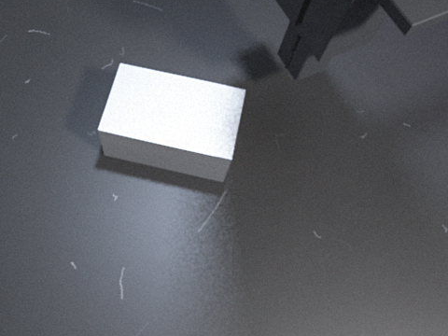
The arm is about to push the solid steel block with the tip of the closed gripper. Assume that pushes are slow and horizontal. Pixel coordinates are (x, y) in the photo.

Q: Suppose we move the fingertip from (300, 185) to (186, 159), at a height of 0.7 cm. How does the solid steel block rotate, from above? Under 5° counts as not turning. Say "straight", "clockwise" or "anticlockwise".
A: clockwise
